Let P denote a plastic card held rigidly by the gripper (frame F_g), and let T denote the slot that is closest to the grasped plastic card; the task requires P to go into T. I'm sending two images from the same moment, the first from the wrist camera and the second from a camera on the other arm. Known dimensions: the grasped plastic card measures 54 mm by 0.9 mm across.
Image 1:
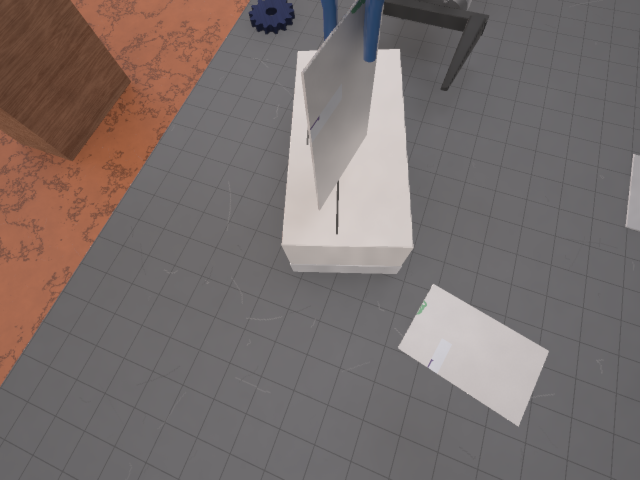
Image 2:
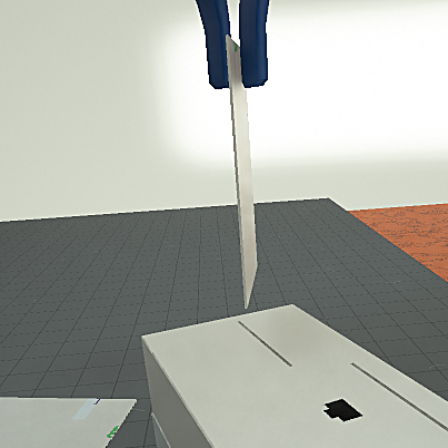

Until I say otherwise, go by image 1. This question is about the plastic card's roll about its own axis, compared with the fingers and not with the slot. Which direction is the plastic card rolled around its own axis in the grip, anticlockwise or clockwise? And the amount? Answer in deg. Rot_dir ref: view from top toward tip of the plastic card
Clockwise, 27.6°
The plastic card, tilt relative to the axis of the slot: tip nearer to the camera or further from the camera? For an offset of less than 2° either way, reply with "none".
none
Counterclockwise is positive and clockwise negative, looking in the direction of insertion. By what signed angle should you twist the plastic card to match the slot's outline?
+27.6°
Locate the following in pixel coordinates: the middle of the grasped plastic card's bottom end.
[343, 171]
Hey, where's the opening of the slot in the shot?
[337, 193]
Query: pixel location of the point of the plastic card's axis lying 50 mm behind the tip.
[345, 102]
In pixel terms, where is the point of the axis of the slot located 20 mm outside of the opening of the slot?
[337, 176]
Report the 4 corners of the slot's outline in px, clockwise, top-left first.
[337, 157], [339, 157], [338, 232], [335, 232]
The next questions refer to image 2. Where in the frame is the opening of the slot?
[262, 341]
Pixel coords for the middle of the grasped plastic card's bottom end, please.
[251, 285]
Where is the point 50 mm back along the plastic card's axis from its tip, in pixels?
[243, 155]
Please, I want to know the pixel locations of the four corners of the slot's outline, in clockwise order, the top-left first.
[237, 322], [240, 321], [291, 364], [288, 365]
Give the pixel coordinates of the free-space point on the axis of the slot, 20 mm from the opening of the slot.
[259, 296]
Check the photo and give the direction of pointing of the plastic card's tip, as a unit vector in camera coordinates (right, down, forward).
[0.05, 0.92, 0.39]
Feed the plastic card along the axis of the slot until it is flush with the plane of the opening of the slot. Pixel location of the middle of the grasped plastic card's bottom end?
[255, 343]
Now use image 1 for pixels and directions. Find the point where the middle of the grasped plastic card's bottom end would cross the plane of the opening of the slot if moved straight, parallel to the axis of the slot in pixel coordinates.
[342, 193]
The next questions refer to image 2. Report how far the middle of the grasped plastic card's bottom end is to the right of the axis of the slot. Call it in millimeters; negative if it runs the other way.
-2.8
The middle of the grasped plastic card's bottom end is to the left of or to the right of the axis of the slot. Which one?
Left
